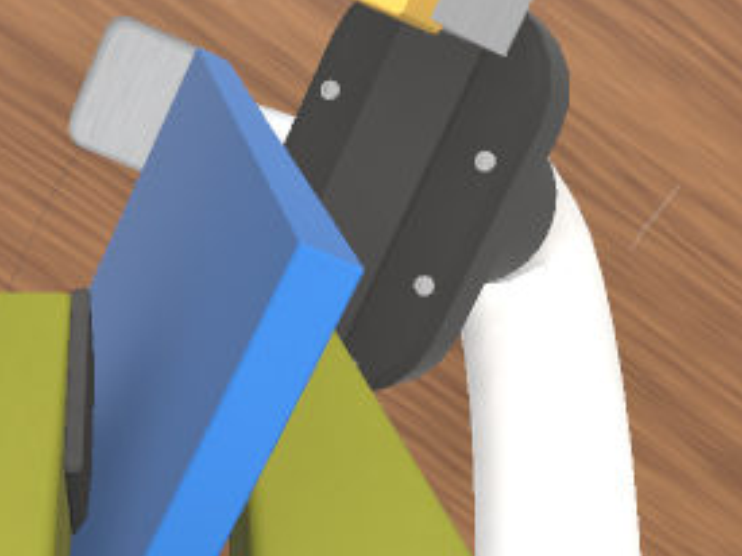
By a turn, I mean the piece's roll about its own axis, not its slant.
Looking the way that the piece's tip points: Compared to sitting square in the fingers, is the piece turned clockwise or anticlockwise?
Clockwise
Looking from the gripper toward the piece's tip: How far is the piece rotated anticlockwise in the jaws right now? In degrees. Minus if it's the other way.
-24
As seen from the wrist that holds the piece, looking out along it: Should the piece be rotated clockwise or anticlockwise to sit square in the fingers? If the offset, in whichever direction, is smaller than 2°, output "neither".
Anticlockwise
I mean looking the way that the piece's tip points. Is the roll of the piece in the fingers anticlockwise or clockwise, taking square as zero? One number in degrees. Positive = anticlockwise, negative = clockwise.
-24
